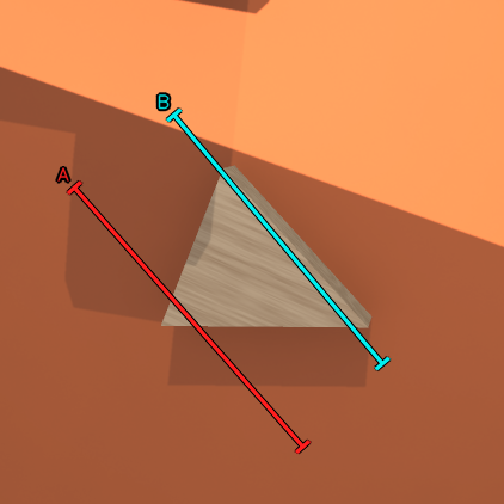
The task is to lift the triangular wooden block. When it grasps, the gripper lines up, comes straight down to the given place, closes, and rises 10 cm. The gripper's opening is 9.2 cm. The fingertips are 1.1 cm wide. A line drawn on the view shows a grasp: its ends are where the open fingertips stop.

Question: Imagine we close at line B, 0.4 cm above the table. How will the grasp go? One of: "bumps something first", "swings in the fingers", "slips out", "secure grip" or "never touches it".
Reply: secure grip
